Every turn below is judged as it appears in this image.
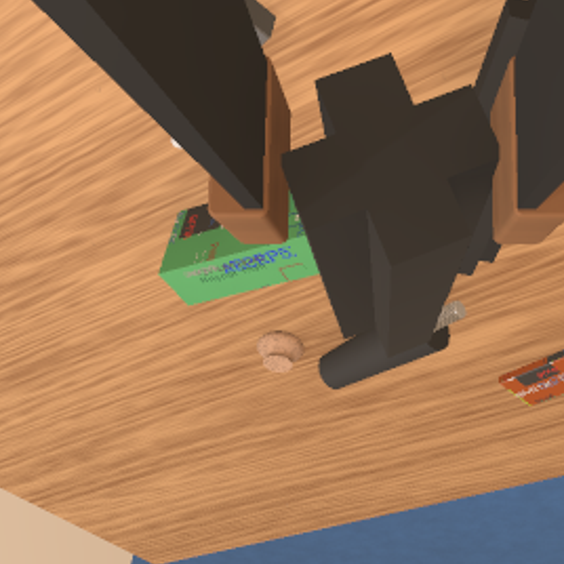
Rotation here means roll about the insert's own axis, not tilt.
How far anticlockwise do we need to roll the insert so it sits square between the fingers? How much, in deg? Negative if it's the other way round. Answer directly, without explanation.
-21.8

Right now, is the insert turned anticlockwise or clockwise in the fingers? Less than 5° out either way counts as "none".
Anticlockwise
